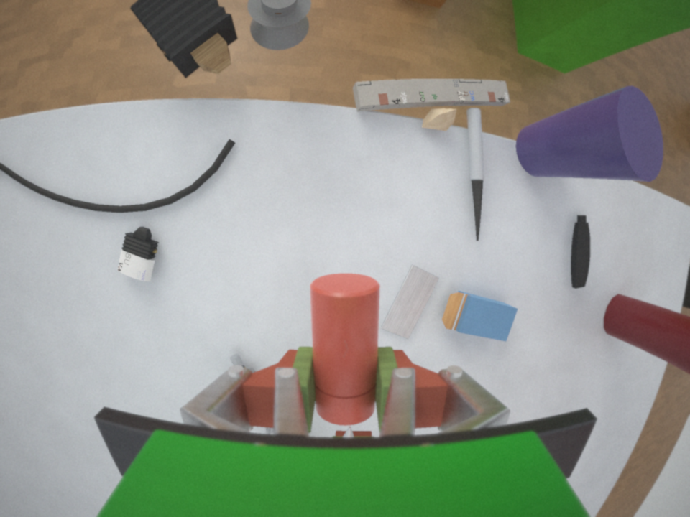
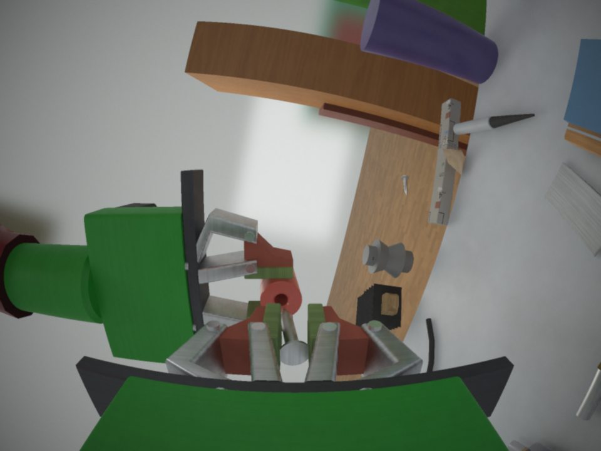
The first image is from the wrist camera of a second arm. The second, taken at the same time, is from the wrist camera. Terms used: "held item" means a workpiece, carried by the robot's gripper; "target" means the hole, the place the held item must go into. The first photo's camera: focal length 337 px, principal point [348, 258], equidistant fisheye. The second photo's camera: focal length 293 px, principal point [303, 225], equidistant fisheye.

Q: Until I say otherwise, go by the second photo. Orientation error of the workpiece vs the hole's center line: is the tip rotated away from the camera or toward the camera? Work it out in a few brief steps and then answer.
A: Tip at [283, 307]
30 mm back along its center line: [293, 351]
If it were straight, that would be at [290, 346]
The difference has a component of 6.2 px away from the camera
At about 2.18 px/mm, that's 6.2 / 2.18 = 2.8 mm
Its tail end leans asin(2.8 / 30) = 5° that way, so its tip points toward the camera
Answer: toward

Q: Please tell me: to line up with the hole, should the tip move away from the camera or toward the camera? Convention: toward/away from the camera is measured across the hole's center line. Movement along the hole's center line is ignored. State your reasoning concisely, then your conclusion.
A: The second photo: tip at [283, 307], hole at [281, 300]
The first photo: tip at [350, 427], hole at [345, 407]
Let g be the gap along the axis, d the offset away from the second photo's camera, and s the offset to the right in the second photo
s ≈ 0.7 mm
In the second photo it looks 3.2 mm out along the axis: 0.45 g + 0.89 d = 3.2
In the first photo it looks 7.5 mm out along the axis: 0.78 g - 0.09 d - 0.63 s = 7.5
Solving: g = 10.0 mm, d = -1.5 mm
Answer: away

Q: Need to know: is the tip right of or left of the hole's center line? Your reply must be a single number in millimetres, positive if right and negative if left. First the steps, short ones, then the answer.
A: Tip at [283, 307], hole at [281, 300]
Gap along the axis ≈ 10.1 mm
Pushed straight in, it lands at [282, 297]
Its miss has a component of 1.4 px right
Scale that way ≈ 2.08 px/mm
Offset = 1.4 / 2.08 = 0.7 mm
Answer: 0.7
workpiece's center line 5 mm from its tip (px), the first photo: [348, 436]
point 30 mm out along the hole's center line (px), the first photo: [345, 462]
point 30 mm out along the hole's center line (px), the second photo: [286, 334]
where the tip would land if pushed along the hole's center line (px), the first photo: [350, 406]

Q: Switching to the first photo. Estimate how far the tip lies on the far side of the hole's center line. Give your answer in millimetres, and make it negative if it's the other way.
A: 0.5
